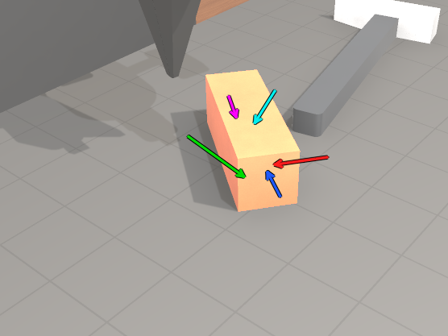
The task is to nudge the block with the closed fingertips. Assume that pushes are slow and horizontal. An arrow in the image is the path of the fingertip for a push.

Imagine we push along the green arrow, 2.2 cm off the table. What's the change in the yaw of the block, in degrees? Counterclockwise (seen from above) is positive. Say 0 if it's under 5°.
11

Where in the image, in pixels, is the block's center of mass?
(248, 134)

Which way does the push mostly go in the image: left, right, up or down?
right

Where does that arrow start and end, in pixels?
From (188, 136) to (243, 176)
